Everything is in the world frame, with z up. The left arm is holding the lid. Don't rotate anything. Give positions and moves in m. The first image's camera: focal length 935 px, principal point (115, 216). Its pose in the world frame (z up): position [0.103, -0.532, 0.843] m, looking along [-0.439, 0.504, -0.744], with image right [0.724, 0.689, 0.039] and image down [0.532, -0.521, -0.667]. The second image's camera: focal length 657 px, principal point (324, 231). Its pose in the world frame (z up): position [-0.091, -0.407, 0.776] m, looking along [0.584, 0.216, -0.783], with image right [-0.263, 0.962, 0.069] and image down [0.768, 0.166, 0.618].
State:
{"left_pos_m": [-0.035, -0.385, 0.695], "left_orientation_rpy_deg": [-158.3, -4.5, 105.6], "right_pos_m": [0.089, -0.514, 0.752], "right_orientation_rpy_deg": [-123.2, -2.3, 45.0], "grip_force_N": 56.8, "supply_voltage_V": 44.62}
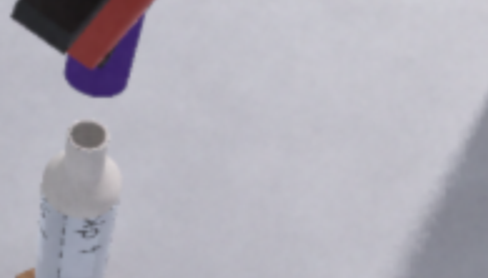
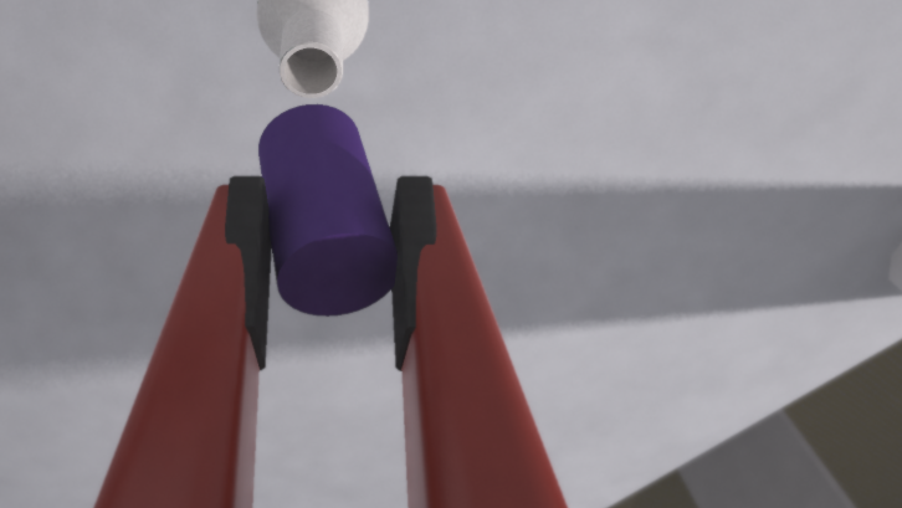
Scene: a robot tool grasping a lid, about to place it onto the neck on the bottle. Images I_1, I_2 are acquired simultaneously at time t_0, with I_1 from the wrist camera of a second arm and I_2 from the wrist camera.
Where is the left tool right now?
[-0.035, -0.385, 0.695]

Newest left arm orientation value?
[-158.3, -4.5, 105.6]

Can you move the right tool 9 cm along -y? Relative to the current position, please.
[0.000, -0.090, 0.000]

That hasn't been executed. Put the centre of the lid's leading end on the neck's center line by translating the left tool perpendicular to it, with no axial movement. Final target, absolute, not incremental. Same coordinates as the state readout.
[-0.035, -0.385, 0.695]
